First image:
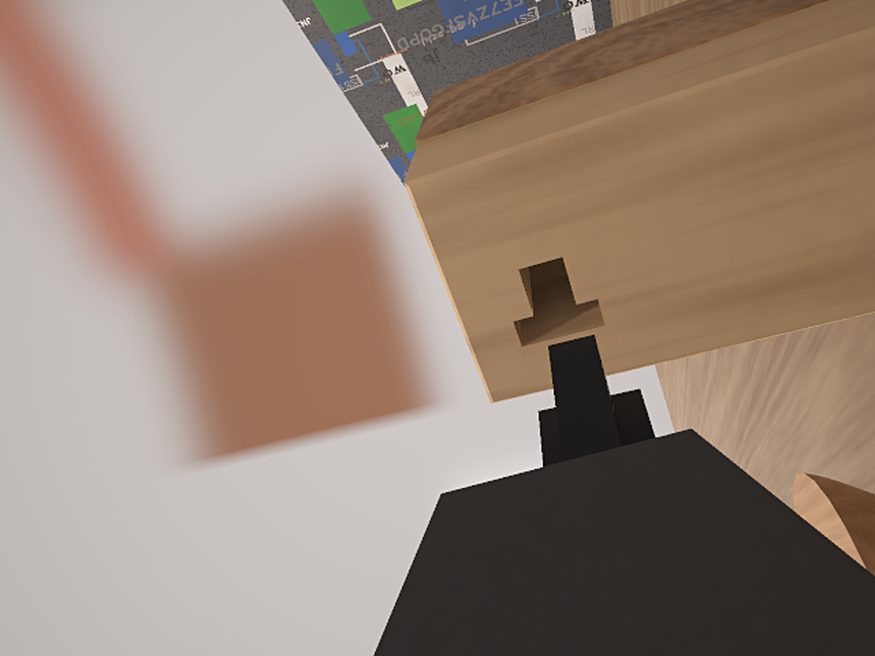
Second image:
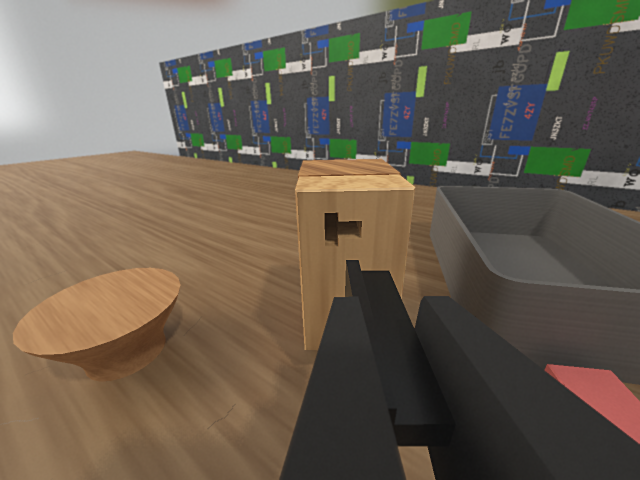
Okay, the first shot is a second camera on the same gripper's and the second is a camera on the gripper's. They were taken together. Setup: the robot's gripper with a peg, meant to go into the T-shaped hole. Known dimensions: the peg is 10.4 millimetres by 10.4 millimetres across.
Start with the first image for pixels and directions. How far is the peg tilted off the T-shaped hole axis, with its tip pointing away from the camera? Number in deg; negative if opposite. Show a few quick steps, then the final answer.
If it were straight, the peg would be seen about 36° from end-on
It's seen about 36° from end-on
Its back end leans 36 - 36 = 0°
Answer: 0
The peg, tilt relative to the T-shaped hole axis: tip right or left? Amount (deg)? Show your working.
Tip at (583, 382)
10 mm back along its center line: (596, 449)
If it were straight, that would be at (596, 449)
The difference has a component of 0.0 px left
At about 11.79 px/mm, that's 0.0 / 11.79 = 0.0 mm
Its back end leans asin(0.0 / 10) = 0° that way
Answer: 0°
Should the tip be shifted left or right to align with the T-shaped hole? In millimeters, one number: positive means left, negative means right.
2.0
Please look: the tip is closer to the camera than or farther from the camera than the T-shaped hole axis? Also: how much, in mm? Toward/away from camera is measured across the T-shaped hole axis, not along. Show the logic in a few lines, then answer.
The first image: tip at (583, 382), T-shaped hole at (551, 300)
The second image: tip at (366, 278), T-shaped hole at (343, 230)
Let g be the gap along the axis, d the offset away from the first image's camera, and s the offset to the right in the first image
s ≈ 2.0 mm
In the first image it looks 8.5 mm out along the axis: 0.48 g + 0.87 d - 0.02 s = 8.5
In the second image it looks 12.7 mm out along the axis: 0.39 g - 0.27 d + 0.88 s = 12.7
Solving: g = 25.2 mm, d = -4.1 mm
Answer: closer, 4.1 mm
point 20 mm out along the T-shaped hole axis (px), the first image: (564, 388)
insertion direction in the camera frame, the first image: [0.08, -0.51, 0.85]
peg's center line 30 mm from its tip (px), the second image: (398, 390)
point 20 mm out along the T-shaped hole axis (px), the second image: (349, 260)
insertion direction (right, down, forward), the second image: [0.00, -0.42, 0.91]
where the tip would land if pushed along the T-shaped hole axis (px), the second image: (355, 236)
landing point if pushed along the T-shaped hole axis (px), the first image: (561, 271)
